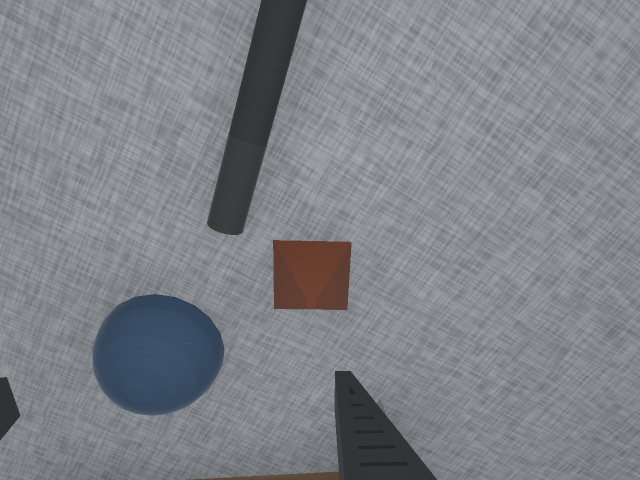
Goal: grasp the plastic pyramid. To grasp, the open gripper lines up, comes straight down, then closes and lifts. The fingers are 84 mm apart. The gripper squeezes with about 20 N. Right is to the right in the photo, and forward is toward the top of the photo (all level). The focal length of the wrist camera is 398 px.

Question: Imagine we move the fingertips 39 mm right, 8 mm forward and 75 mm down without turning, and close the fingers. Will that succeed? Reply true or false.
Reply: false
